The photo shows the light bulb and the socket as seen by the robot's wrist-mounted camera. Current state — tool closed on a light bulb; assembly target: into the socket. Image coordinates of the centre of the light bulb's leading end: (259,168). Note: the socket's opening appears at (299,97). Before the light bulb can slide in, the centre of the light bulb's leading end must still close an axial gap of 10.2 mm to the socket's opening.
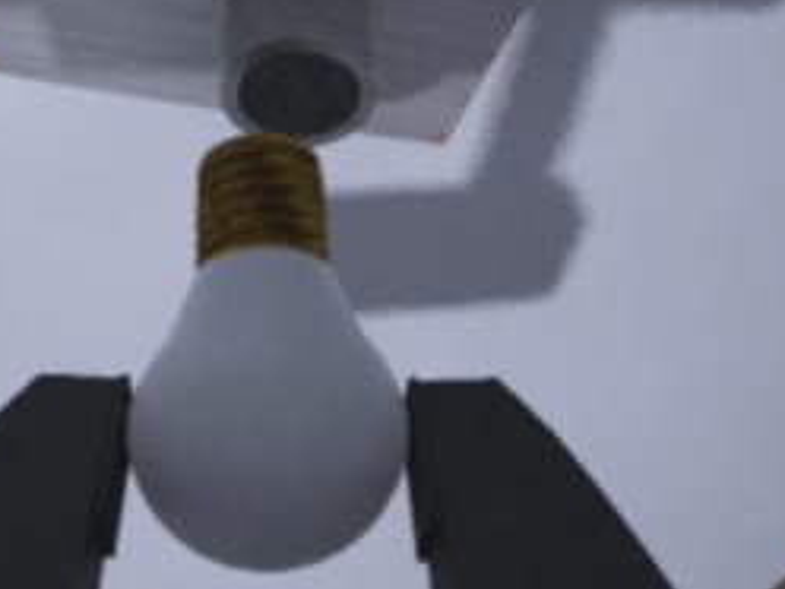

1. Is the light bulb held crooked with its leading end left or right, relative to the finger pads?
Left
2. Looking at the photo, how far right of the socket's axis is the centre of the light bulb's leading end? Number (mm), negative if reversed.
-4.4
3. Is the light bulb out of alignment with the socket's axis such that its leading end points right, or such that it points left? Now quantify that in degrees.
Left, 2.4 degrees
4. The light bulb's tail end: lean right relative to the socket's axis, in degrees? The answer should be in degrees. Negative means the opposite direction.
2.4
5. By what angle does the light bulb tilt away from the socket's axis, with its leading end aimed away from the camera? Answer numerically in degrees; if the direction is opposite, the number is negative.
-3.4
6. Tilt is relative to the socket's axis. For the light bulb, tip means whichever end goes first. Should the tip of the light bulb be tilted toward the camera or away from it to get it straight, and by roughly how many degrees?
Away from the camera, 3.4°
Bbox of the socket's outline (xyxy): [236, 51, 361, 137]
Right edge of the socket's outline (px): (361,97)
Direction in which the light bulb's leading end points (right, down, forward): [-0.03, -0.79, 0.61]
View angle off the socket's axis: 46.1 degrees
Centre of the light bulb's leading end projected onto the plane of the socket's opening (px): (261,100)
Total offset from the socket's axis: 4.4 mm
